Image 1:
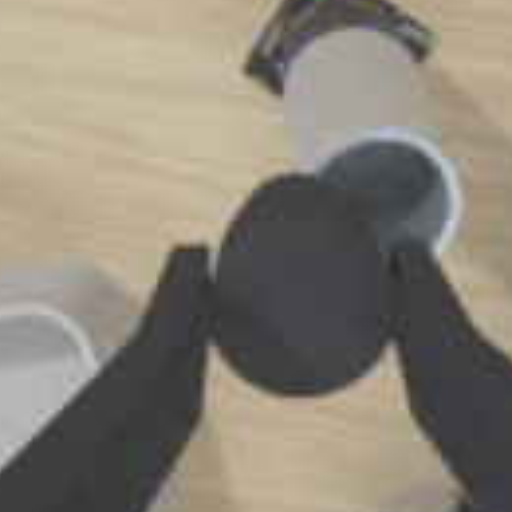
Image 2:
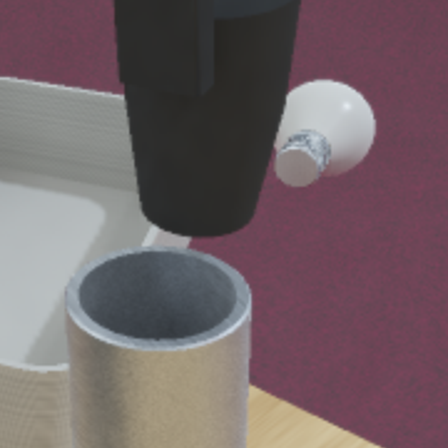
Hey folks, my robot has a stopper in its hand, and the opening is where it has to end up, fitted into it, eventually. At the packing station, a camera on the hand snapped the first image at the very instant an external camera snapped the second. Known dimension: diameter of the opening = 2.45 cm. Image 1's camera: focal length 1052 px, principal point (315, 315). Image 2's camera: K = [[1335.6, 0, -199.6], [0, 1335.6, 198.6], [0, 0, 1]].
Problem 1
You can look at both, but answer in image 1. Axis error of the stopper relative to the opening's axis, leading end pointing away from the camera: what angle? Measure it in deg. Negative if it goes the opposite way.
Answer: 3

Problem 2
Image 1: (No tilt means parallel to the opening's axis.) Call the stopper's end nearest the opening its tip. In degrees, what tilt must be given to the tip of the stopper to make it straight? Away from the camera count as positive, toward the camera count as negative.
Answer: -3°

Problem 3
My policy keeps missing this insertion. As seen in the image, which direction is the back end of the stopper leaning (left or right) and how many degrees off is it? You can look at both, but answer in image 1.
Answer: Right, 2 degrees

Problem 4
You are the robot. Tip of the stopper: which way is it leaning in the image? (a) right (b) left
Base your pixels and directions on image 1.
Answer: b
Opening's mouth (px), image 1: (380, 207)
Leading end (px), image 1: (293, 224)
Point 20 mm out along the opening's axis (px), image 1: (391, 249)
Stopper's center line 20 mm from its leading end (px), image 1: (297, 263)
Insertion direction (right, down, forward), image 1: [-0.03, -0.43, 0.90]
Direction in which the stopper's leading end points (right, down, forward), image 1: [-0.05, -0.37, 0.93]
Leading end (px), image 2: (197, 206)
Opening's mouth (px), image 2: (156, 293)
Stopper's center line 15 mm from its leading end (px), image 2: (202, 127)
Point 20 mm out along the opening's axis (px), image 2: (155, 186)
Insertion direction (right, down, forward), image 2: [0.14, 0.85, 0.50]
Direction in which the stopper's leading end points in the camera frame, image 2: [0.11, 0.83, 0.55]
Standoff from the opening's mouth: 8 mm
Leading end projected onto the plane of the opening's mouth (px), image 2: (196, 246)
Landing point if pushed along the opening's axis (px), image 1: (293, 209)
